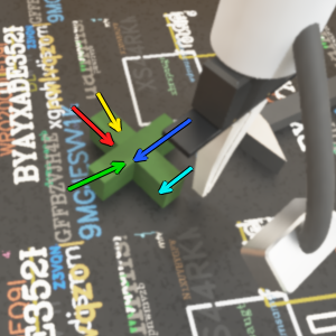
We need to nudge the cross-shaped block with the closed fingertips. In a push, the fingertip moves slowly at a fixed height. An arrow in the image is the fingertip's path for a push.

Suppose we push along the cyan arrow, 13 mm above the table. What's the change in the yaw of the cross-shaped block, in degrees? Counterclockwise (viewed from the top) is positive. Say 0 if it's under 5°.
-23

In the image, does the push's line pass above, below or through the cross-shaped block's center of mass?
Below it

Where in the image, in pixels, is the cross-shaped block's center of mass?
(134, 156)

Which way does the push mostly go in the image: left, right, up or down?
left

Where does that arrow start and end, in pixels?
From (190, 168) to (160, 191)
